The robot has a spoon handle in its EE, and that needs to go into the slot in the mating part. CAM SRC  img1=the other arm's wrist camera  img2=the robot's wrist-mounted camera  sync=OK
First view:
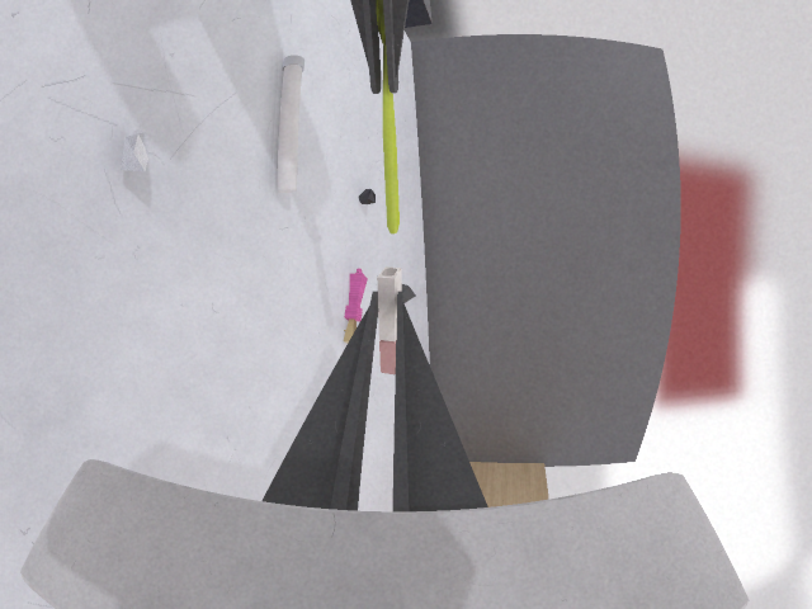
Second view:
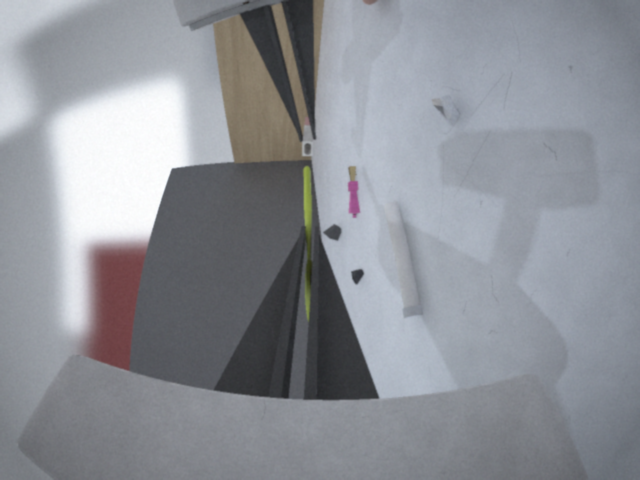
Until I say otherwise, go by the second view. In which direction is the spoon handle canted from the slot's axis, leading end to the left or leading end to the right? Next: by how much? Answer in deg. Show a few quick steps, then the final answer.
Leading end at (306, 169)
50 mm back along its center line: (307, 209)
If it were straight, that would be at (304, 208)
The difference has a component of 3.2 px to the right
At about 1.43 px/mm, that's 3.2 / 1.43 = 2.2 mm
Its rear end leans asin(2.2 / 50) = 3° that way, so its leading end points to the left
Answer: Left, 3°
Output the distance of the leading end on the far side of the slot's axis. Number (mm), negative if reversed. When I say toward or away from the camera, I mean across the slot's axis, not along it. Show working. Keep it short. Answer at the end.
The second view: leading end at (306, 169), slot at (307, 149)
The first view: leading end at (393, 232), slot at (389, 271)
Let g be the gap along the axis, d the offset away from the second view's camera, and s the offset to the right in the second view
s ≈ 0.4 mm
In the second view it looks 17.2 mm out along the axis: 0.48 g + 0.88 d = 17.2
In the first view it looks 20.0 mm out along the axis: 0.94 g + 0.34 d + 0.1 s = 20.0
Solving: g = 17.6 mm, d = 9.9 mm
Answer: 9.9
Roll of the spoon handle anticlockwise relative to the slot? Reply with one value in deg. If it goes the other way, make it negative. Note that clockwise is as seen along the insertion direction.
2
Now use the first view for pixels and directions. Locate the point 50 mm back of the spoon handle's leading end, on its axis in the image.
(389, 133)
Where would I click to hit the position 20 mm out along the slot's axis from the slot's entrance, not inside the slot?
(389, 233)
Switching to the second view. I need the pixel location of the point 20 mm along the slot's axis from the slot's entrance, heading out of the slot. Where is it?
(306, 160)
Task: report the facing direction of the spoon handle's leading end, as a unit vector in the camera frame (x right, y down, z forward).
[-0.05, -0.75, 0.66]
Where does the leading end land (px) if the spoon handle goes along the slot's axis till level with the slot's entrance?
(307, 158)
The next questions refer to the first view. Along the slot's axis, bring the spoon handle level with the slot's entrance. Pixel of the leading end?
(394, 265)
